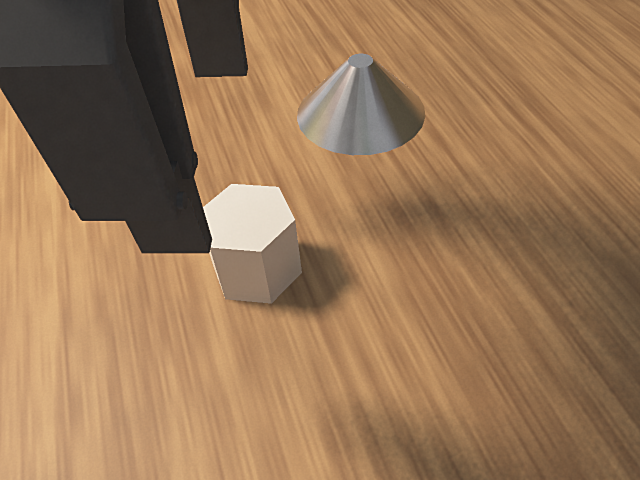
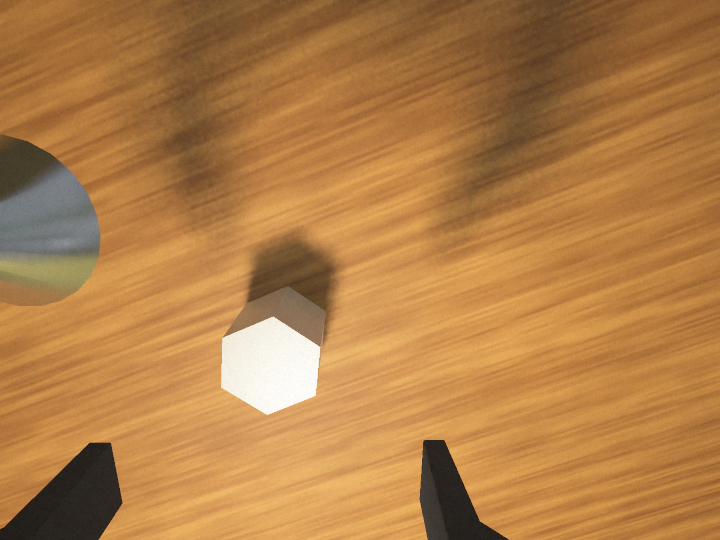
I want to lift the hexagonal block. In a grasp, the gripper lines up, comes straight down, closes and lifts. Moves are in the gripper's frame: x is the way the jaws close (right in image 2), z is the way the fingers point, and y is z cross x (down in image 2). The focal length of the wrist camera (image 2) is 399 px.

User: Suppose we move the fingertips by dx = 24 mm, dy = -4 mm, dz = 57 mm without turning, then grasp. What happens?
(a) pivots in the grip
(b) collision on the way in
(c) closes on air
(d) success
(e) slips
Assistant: b

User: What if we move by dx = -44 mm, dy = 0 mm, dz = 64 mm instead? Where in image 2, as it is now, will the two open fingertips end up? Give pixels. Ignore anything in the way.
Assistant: (98, 363) and (299, 363)
